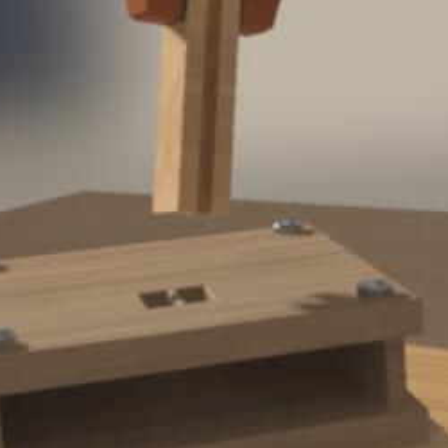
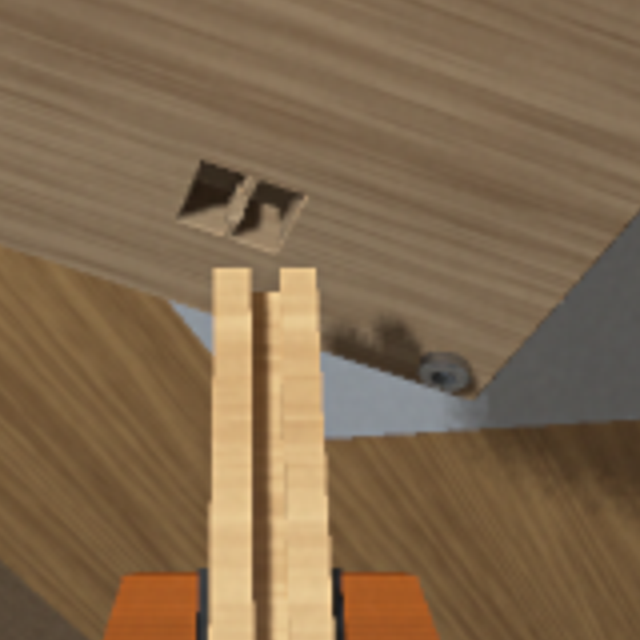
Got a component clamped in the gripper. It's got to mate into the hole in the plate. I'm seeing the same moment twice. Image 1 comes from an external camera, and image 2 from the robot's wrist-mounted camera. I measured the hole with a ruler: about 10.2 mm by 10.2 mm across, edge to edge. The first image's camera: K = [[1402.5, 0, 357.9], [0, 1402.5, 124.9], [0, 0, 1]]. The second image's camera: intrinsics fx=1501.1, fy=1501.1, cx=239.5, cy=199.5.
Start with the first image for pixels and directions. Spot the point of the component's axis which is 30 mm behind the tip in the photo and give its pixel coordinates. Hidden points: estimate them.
(200, 23)
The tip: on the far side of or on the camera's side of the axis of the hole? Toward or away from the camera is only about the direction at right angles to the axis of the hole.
far side
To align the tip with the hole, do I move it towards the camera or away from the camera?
towards
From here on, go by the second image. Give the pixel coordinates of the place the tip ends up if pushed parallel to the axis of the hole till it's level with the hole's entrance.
(289, 198)
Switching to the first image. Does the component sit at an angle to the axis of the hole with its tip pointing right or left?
left
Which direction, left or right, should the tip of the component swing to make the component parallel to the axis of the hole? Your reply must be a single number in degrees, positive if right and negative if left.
8
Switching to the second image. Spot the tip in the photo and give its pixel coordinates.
(264, 300)
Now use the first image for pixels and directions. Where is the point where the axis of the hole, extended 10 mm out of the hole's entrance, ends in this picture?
(171, 232)
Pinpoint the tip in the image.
(190, 213)
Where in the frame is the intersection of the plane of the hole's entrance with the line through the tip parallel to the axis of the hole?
(196, 287)
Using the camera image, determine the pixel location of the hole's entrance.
(176, 296)
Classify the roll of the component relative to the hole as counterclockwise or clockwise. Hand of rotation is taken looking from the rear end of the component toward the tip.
counterclockwise
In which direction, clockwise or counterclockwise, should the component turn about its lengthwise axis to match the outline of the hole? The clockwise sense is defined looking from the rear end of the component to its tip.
clockwise
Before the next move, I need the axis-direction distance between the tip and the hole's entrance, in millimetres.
12 mm
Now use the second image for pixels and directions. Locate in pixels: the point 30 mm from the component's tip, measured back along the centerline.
(269, 595)
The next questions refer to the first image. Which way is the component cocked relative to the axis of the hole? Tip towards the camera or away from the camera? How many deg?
towards, 12°
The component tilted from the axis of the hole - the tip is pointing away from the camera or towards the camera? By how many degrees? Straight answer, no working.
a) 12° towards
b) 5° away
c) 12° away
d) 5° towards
a
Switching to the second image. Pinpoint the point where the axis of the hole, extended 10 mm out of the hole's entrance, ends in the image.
(218, 292)
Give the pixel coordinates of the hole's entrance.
(240, 209)
